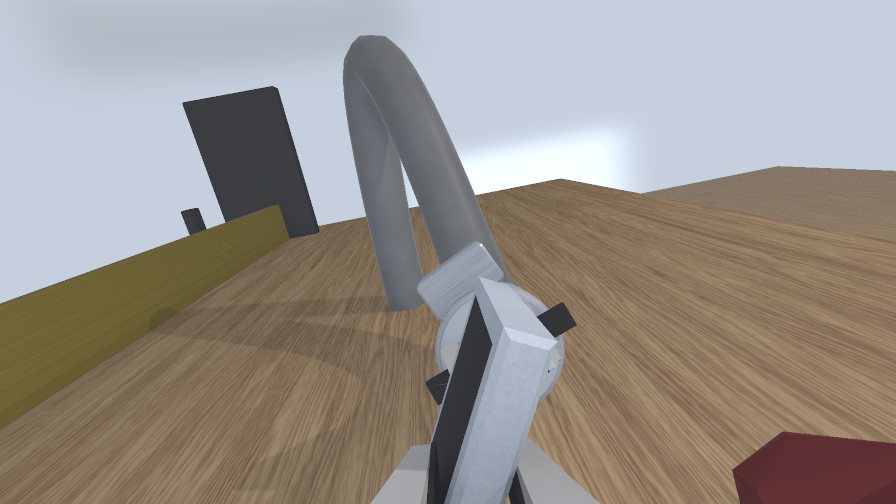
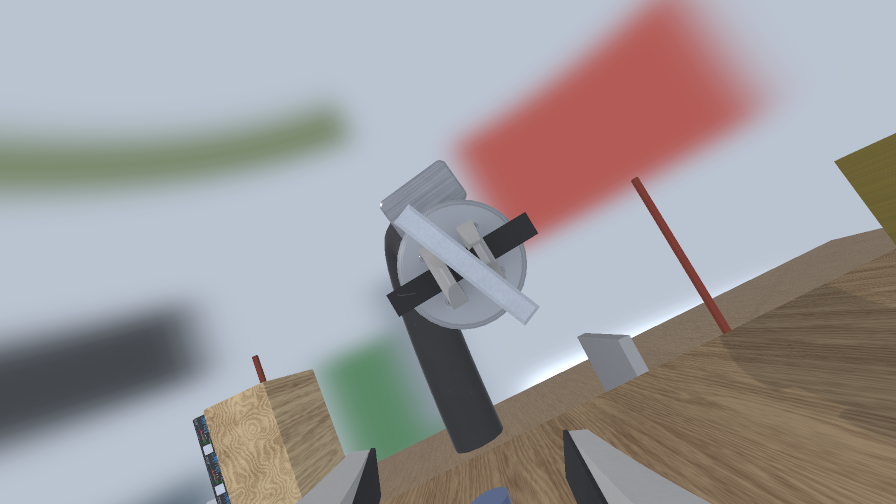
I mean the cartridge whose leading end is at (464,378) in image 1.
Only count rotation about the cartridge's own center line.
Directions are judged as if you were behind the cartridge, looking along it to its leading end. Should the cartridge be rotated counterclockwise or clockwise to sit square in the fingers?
Counterclockwise
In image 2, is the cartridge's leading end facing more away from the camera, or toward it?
Toward
